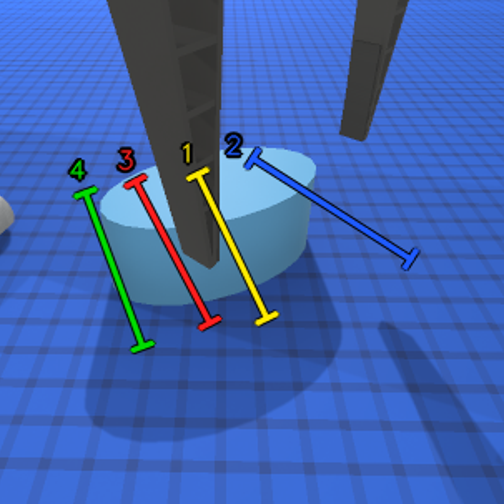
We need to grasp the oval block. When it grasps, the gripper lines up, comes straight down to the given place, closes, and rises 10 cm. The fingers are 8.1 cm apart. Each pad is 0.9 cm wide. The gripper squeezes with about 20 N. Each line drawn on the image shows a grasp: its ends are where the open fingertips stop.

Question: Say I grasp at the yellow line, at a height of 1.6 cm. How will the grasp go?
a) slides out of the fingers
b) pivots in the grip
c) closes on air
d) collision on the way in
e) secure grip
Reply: e
